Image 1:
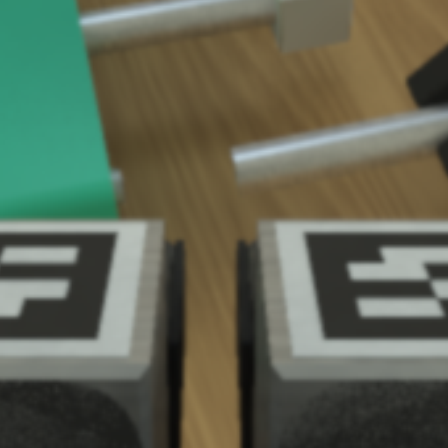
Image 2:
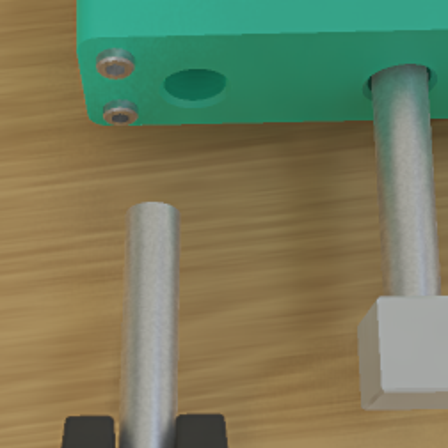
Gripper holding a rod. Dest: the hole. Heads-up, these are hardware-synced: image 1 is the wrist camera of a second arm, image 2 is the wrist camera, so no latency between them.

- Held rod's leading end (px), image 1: (235, 172)
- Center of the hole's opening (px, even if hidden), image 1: (106, 164)
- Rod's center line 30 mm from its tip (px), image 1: (410, 136)
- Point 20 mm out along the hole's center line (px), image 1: (222, 142)
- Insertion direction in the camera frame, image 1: [-0.98, 0.18, -0.10]
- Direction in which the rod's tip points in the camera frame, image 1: [-0.98, 0.20, -0.03]
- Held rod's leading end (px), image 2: (153, 215)
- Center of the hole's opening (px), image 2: (195, 89)
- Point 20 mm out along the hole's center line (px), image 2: (197, 209)
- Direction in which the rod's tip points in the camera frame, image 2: [0.02, -0.98, 0.22]
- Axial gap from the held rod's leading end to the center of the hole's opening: 21 mm
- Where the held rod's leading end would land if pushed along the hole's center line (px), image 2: (151, 89)
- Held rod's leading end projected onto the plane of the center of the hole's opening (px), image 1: (113, 195)
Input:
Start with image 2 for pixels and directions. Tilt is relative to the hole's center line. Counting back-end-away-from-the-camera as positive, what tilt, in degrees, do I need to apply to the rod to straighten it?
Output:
4 degrees
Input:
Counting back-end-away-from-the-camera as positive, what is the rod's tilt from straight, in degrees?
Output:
-4 degrees
